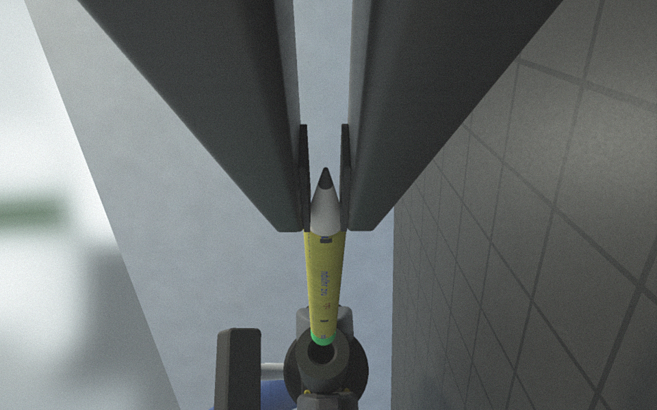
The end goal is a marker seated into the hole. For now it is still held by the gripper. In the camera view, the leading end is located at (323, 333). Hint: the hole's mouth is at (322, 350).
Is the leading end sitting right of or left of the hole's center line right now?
right
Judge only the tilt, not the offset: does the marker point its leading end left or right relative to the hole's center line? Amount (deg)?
left, 0.8°
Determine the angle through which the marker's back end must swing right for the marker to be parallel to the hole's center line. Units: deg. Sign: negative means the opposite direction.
-0.8
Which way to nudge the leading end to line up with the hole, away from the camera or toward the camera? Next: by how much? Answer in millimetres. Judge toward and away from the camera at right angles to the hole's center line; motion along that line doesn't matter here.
toward, 2.9 mm
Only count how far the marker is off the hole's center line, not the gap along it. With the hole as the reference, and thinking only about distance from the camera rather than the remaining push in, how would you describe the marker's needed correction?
Closer to the camera
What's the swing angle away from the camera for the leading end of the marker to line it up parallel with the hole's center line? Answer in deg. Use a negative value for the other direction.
-0.8
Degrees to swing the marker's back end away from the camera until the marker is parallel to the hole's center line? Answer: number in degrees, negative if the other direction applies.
+0.8
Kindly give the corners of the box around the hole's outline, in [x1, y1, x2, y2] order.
[310, 338, 334, 363]
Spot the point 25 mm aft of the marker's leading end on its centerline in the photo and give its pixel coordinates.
(323, 316)
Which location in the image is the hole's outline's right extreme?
(334, 350)
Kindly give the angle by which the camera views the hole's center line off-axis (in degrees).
14.6°
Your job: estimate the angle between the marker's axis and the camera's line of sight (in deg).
16.1°
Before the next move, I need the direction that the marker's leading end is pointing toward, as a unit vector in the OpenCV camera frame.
[-0.01, 0.55, 0.84]
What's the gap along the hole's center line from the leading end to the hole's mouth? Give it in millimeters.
Unclear when looking along the axis: roughly 14 to 37 mm. A look from the side would settle it.
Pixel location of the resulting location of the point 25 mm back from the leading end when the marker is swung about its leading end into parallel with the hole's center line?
(322, 315)
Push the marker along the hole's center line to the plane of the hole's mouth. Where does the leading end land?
(323, 345)
